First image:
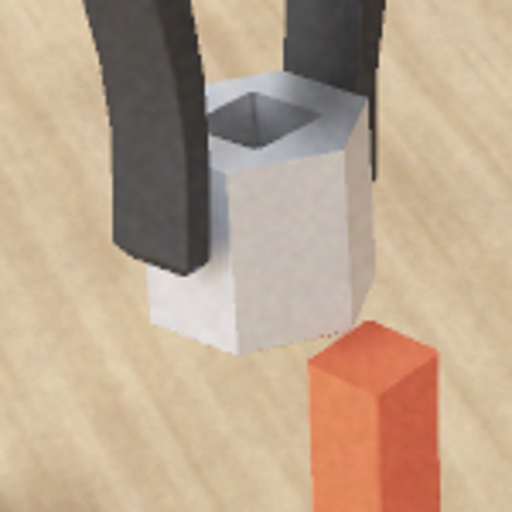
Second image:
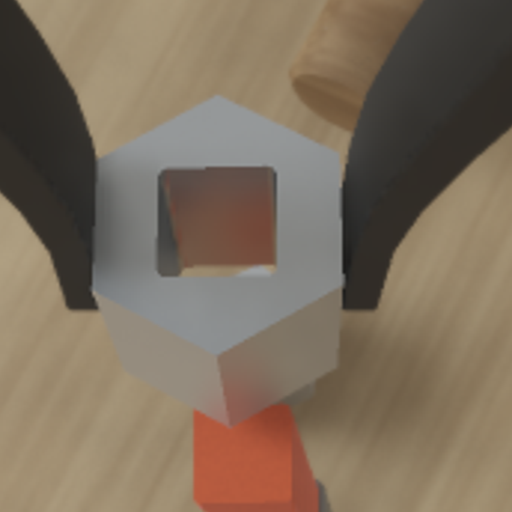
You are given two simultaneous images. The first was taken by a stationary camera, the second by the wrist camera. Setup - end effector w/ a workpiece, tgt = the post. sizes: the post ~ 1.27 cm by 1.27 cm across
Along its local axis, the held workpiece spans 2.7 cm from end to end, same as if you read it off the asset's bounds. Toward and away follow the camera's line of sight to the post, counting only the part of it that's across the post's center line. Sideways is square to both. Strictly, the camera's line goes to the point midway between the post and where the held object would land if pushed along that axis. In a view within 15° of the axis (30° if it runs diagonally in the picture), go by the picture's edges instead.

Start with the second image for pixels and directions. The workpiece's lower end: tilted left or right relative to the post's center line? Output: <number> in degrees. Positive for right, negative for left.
-5

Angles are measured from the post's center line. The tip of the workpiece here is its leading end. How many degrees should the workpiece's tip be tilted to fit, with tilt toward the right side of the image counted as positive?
5°

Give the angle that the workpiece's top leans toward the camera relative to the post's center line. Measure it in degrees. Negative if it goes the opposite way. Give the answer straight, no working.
-3

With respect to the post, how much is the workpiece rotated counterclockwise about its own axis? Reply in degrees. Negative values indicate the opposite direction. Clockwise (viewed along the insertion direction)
0

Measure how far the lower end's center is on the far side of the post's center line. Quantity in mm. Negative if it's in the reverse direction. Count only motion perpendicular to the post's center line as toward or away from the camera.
16.9

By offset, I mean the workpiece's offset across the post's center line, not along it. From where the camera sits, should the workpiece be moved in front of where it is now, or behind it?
in front
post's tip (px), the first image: (372, 357)
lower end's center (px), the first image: (265, 299)
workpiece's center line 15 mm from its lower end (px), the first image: (259, 200)
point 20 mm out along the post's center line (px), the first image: (369, 231)
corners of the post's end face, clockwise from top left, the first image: (304, 362), (368, 318), (440, 351), (377, 396)
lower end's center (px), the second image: (230, 312)
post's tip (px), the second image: (242, 453)
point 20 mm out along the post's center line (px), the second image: (222, 421)
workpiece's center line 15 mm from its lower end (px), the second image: (223, 265)
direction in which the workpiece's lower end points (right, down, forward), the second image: [0.06, 0.29, 0.95]
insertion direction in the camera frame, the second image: [0.12, 0.21, 0.97]
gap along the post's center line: 2.3 mm
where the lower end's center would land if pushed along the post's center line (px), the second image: (232, 318)
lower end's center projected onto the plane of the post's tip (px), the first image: (265, 313)
